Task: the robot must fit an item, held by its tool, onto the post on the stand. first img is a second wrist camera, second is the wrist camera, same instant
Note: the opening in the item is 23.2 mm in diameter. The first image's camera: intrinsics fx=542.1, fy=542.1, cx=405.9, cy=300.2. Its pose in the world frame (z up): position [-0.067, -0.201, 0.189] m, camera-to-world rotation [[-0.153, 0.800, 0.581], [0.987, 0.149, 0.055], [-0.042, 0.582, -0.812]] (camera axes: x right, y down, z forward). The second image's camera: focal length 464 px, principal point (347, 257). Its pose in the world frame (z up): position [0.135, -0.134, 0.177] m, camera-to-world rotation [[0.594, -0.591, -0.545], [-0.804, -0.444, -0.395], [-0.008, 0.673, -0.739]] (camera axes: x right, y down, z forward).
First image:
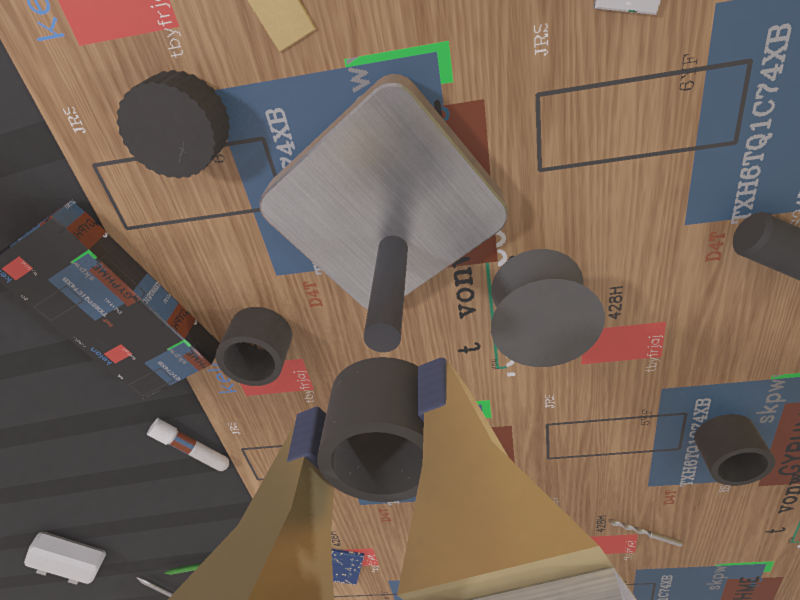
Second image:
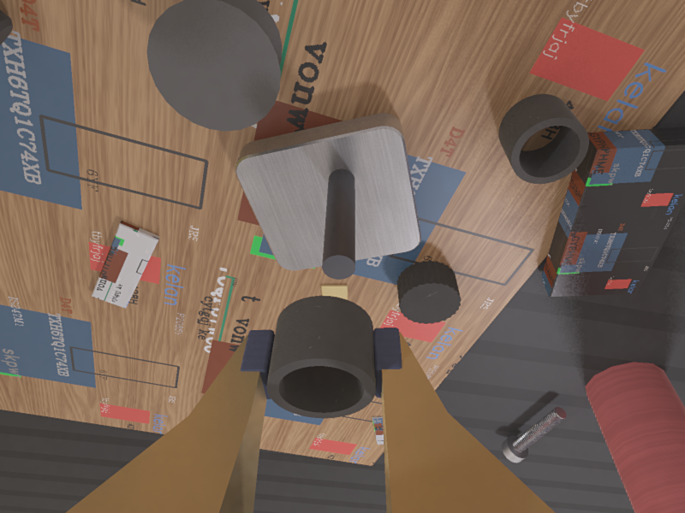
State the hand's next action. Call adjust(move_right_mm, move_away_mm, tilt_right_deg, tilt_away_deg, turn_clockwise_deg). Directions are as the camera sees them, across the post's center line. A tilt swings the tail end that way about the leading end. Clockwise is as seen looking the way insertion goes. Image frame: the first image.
adjust(-3.0, 2.0, 0, 0, 0)
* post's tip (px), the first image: (382, 338)
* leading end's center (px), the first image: (386, 397)
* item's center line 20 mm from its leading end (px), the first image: (380, 458)
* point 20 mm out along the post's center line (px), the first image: (376, 383)
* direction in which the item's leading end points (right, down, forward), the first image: [0.04, -0.58, 0.81]
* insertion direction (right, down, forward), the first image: [0.04, -0.58, 0.81]
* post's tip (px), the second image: (338, 267)
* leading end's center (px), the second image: (325, 327)
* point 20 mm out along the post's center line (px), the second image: (337, 311)
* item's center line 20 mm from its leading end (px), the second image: (321, 384)
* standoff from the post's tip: 27 mm
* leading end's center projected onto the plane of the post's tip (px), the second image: (328, 267)
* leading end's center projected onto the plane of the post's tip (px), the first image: (392, 334)
